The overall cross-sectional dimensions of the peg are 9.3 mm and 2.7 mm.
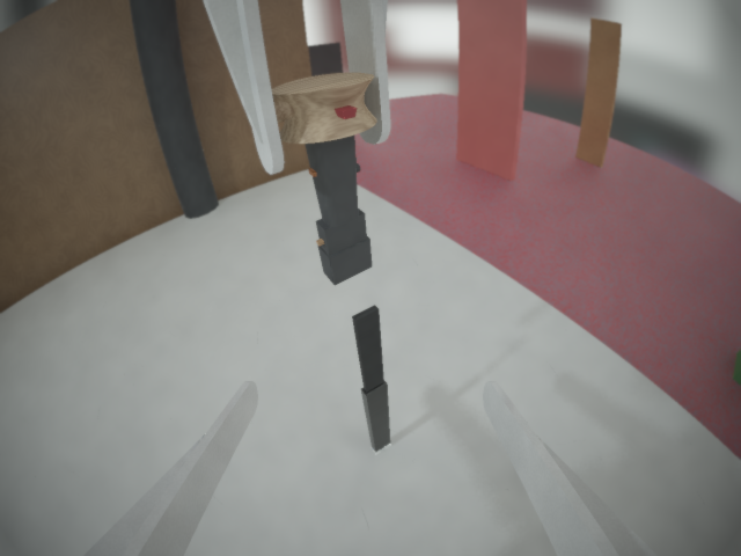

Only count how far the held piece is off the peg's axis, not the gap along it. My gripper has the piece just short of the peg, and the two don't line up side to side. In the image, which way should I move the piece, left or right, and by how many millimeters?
Right, 4.1 mm

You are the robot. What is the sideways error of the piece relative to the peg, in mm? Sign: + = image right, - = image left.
-4.1 mm

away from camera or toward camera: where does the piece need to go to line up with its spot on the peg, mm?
toward camera, 8.9 mm

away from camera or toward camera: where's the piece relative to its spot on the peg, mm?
away from camera, 8.9 mm

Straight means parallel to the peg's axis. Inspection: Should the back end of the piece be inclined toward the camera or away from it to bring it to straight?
The back end should be inclined 5° away from the camera.

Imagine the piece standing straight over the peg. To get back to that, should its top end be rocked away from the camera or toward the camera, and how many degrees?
Away from the camera, 5 degrees.
